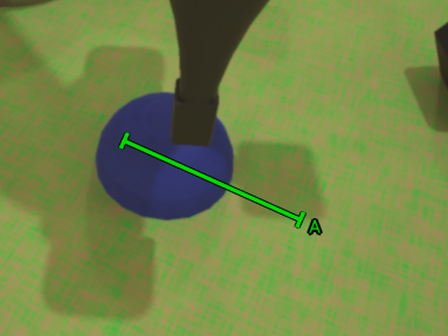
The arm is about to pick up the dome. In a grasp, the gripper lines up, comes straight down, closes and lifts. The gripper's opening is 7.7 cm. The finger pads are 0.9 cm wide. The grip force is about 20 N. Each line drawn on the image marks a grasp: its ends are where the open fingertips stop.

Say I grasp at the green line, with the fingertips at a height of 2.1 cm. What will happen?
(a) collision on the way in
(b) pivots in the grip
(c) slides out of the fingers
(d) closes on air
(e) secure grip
a
